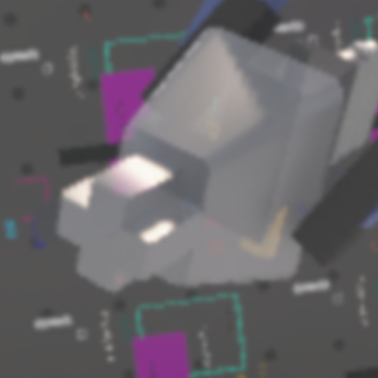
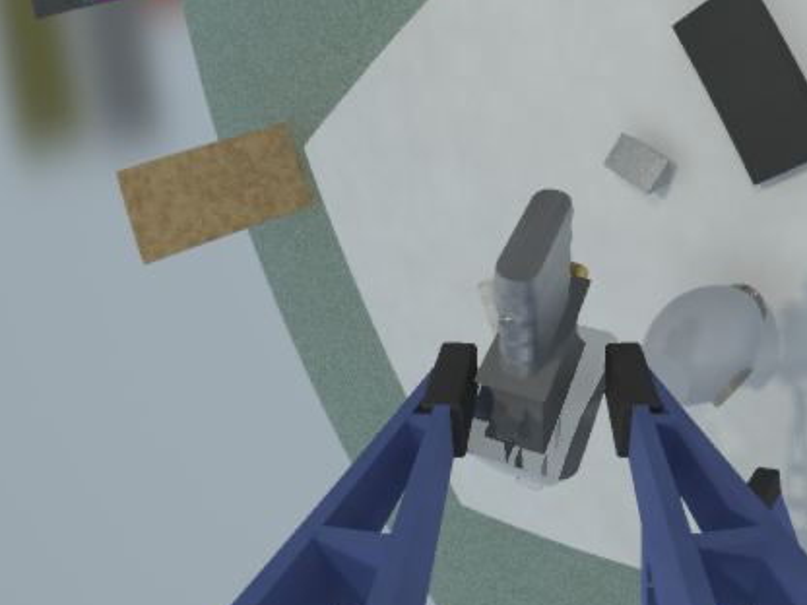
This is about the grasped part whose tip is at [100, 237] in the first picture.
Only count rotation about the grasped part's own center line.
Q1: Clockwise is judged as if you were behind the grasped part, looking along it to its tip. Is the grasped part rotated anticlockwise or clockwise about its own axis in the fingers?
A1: clockwise
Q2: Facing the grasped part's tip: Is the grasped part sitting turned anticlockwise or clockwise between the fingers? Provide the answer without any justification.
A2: anticlockwise
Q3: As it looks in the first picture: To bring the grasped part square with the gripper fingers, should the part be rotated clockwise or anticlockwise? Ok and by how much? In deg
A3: clockwise, 19 degrees
